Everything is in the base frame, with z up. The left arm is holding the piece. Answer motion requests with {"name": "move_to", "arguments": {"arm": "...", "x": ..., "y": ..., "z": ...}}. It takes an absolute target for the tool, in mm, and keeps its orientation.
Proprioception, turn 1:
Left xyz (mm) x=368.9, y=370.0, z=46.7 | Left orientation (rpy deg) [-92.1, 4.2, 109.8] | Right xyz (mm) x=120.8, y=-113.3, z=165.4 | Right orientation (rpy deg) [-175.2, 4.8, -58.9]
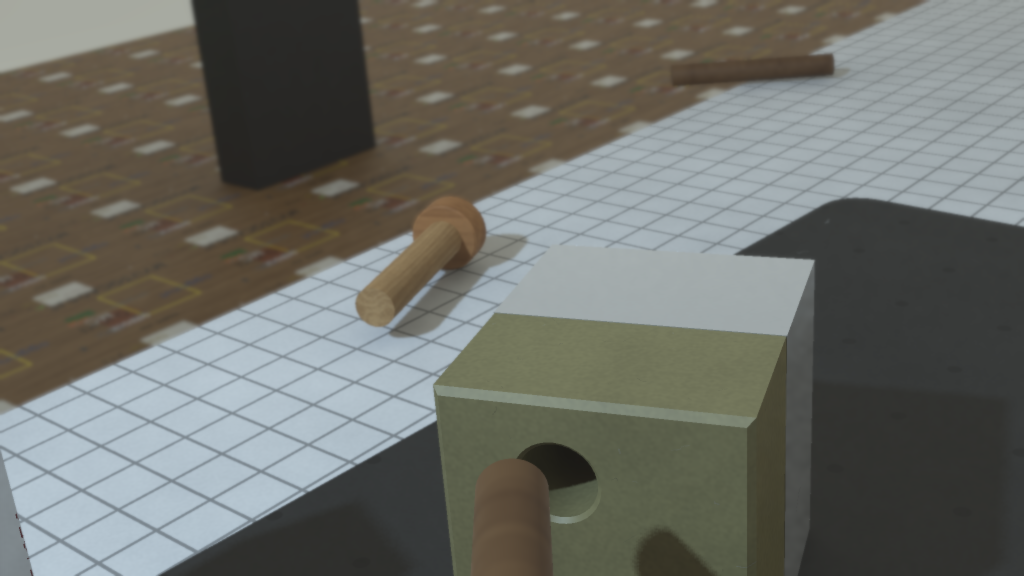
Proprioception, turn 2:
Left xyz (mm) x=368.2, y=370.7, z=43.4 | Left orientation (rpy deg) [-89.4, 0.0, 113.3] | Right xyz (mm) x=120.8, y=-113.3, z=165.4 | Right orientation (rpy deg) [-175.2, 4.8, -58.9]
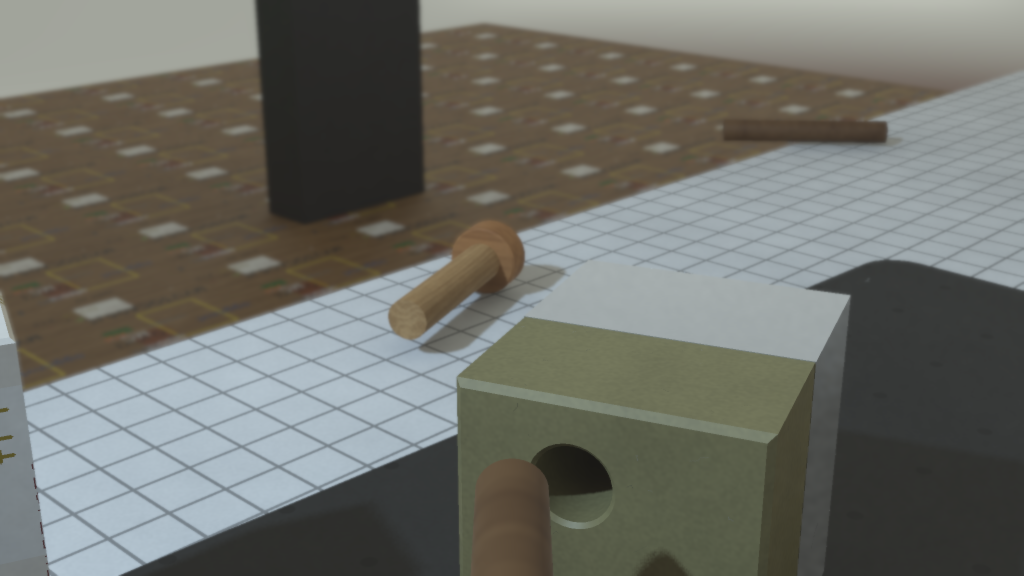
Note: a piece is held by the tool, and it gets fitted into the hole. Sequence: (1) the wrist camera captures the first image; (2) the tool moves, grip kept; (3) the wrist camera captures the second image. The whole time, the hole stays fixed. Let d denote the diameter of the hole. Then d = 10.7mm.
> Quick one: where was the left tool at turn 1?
x=368.9, y=370.0, z=46.7

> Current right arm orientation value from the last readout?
[-175.2, 4.8, -58.9]
